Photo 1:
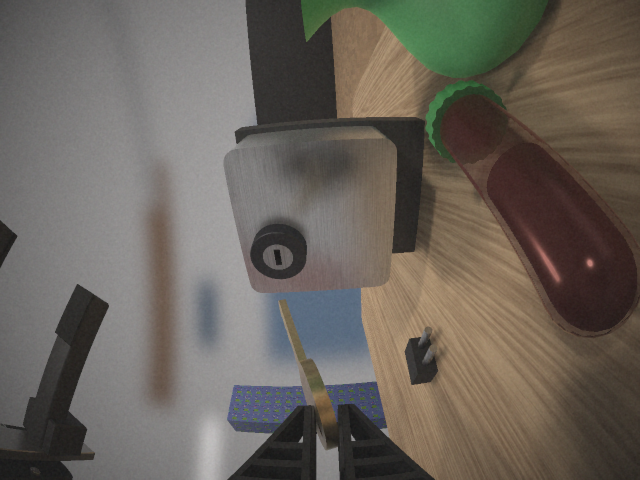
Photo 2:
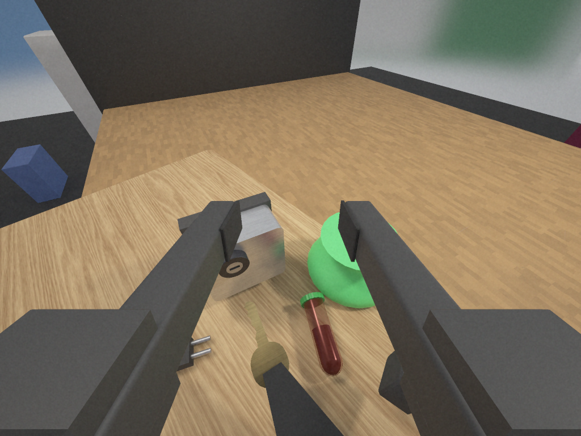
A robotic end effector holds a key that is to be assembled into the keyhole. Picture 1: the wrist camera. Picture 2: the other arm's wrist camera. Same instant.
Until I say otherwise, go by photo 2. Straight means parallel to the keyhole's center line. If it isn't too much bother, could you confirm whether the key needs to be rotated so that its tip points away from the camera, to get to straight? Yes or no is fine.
Yes
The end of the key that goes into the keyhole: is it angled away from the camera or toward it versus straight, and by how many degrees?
Toward the camera, 17.3°
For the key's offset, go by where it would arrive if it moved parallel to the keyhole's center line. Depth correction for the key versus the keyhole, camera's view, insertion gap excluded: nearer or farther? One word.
nearer
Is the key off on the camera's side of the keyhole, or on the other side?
the other side
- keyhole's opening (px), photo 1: (277, 257)
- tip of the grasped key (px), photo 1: (281, 303)
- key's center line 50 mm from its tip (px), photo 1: (321, 414)
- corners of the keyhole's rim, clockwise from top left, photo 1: (273, 249), (279, 249), (282, 265), (276, 265)
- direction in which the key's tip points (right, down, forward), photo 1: [-0.31, -0.47, 0.83]
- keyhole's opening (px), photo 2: (234, 267)
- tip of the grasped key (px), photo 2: (247, 302)
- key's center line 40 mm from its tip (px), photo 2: (266, 354)
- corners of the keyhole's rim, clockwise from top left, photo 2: (229, 269), (239, 264), (240, 266), (229, 270)
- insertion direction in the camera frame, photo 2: [-0.45, -0.63, 0.63]
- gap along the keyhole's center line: 32.7 mm
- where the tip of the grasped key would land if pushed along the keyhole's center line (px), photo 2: (236, 270)
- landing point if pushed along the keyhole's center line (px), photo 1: (288, 256)
